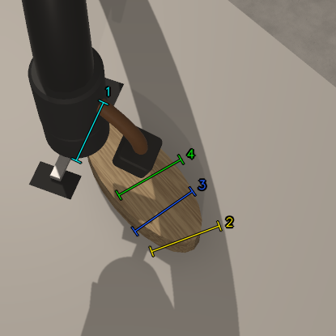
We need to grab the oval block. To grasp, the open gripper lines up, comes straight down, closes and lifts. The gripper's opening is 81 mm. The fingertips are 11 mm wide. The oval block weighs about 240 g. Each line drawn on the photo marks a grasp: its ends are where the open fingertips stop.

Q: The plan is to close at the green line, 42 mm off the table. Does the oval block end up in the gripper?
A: No
